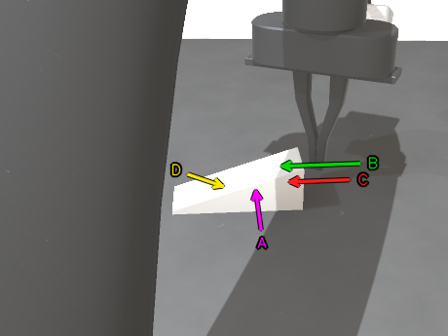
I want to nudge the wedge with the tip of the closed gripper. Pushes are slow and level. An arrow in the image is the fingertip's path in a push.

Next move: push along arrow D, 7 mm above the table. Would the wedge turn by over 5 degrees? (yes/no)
yes
